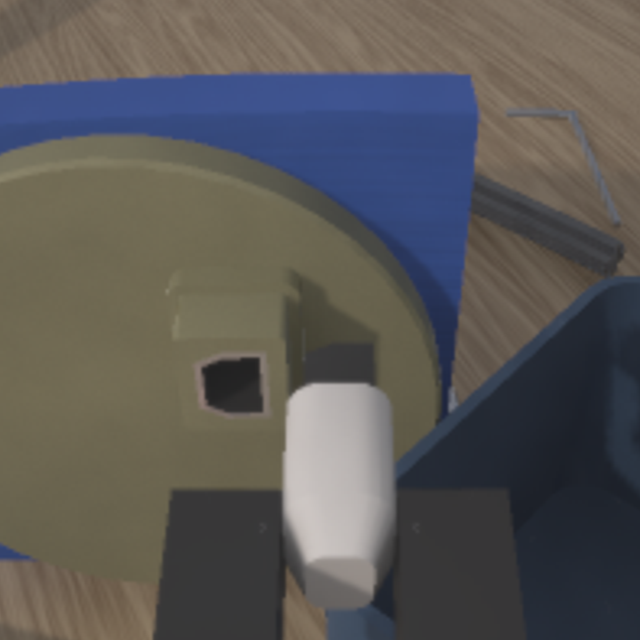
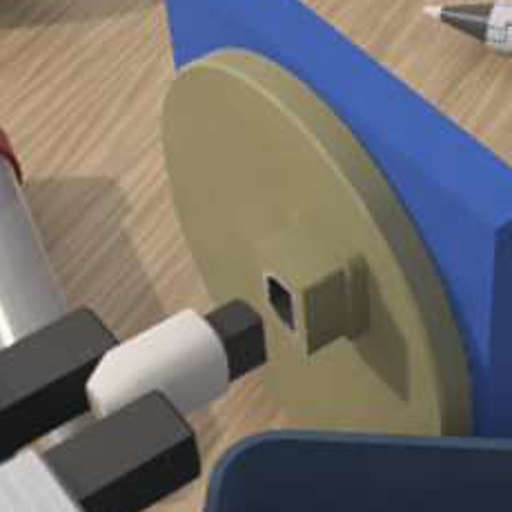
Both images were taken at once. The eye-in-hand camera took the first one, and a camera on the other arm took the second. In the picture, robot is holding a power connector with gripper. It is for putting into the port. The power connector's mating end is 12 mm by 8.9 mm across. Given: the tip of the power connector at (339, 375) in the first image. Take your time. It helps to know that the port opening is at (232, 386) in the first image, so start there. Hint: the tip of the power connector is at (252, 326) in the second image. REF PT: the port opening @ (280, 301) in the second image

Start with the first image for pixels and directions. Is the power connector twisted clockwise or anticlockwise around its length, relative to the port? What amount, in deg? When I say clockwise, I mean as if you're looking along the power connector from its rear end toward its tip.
0 degrees
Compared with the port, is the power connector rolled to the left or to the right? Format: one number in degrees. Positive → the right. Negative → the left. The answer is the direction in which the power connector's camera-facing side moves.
0
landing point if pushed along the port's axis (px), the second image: (323, 286)
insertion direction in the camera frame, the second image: [0.81, -0.46, 0.36]
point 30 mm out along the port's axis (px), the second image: (158, 370)
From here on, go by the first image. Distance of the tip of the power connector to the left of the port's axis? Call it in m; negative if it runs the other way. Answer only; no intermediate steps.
-0.0152
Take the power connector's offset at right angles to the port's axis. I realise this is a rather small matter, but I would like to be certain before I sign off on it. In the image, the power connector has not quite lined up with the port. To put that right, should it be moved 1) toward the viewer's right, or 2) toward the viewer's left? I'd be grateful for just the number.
2
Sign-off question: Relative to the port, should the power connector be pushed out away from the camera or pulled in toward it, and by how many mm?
Out away from the camera, 19.7 mm
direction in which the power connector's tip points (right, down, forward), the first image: [0.00, -0.76, 0.65]
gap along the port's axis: 0.0165 m
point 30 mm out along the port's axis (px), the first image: (218, 540)
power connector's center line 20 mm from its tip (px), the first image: (339, 492)
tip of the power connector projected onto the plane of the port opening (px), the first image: (338, 295)
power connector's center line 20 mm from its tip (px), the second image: (162, 376)
